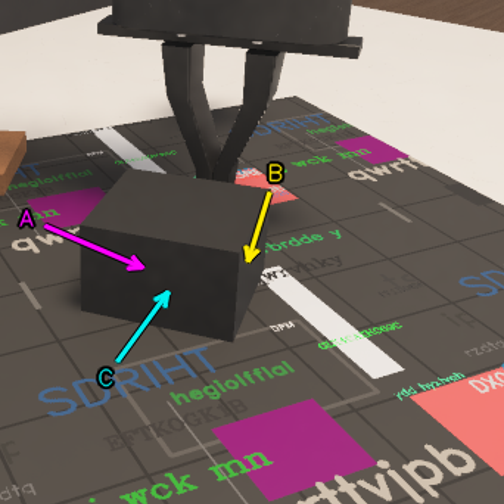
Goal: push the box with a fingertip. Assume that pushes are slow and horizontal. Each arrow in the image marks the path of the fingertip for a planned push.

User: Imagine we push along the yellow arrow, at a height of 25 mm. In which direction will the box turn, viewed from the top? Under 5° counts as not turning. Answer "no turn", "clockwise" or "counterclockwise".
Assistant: clockwise

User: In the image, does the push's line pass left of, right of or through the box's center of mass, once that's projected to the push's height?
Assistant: Right of it

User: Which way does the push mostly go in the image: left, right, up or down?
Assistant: down
